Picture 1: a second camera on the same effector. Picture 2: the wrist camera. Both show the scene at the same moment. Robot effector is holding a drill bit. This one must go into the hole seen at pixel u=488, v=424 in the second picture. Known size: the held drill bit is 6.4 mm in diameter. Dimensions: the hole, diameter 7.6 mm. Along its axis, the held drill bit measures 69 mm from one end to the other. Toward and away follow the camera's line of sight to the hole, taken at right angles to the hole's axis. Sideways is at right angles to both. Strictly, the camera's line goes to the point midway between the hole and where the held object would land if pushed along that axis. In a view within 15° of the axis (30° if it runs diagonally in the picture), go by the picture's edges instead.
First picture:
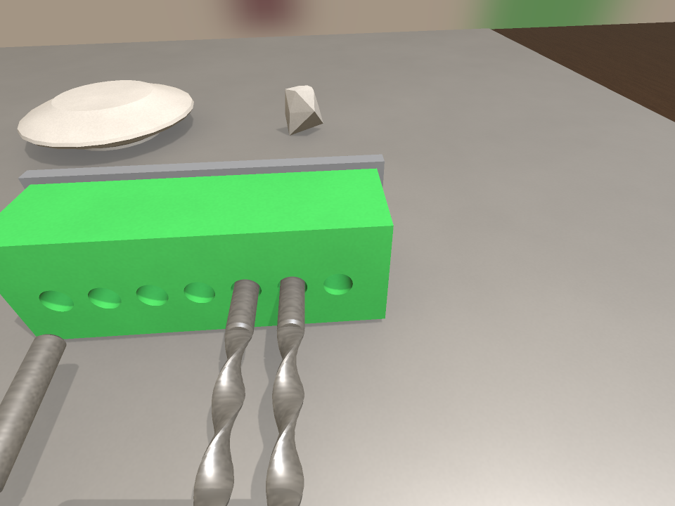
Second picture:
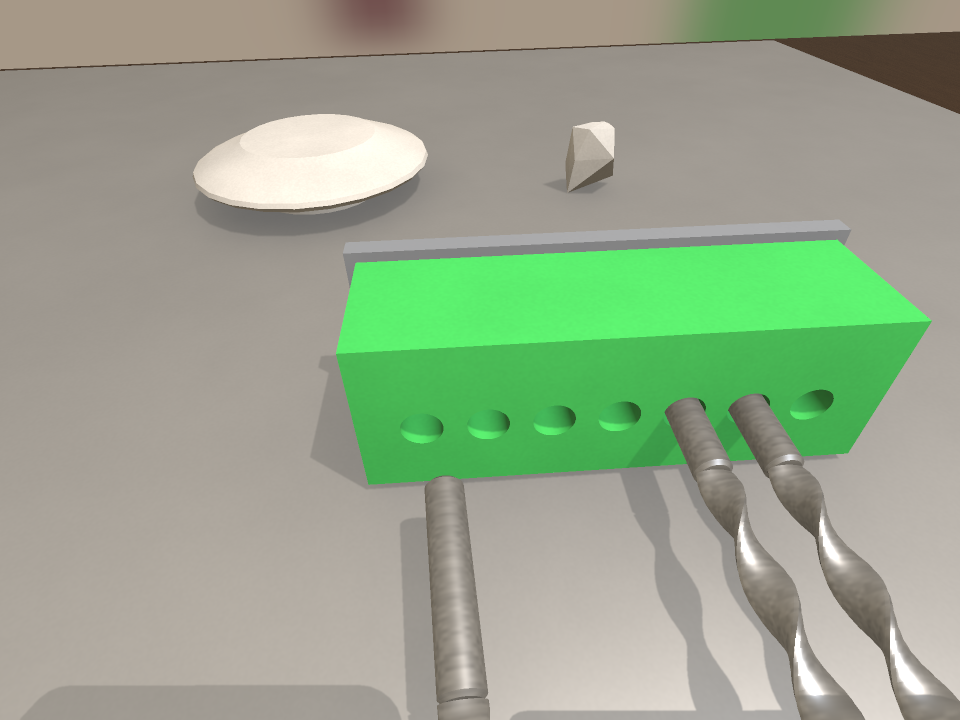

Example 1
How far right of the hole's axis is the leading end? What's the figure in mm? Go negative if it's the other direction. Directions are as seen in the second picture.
-8

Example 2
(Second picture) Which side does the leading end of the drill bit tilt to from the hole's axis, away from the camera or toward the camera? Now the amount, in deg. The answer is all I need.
toward, 3.8°

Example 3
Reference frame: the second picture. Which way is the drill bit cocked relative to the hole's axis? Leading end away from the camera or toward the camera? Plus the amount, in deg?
toward, 3.8°

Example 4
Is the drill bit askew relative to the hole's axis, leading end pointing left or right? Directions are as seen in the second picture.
left

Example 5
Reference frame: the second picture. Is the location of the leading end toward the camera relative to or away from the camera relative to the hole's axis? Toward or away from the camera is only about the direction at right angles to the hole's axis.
away
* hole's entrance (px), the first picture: [104, 298]
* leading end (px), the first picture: [51, 340]
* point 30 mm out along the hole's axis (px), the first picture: [43, 412]
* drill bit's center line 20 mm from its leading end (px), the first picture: [9, 428]
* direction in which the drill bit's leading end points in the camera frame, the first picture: [-0.13, -0.69, 0.71]
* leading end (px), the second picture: [443, 484]
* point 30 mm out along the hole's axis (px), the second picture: [504, 587]
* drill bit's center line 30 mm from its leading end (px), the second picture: [462, 691]
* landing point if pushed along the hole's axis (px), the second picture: [443, 432]
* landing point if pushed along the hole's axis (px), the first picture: [74, 303]

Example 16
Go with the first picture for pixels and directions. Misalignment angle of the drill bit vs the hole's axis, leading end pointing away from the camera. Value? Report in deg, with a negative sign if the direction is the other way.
-0.8

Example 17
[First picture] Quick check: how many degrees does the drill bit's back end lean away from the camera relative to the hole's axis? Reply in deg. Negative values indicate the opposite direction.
0.8

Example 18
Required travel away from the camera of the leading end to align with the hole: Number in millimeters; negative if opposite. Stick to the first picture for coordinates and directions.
-6
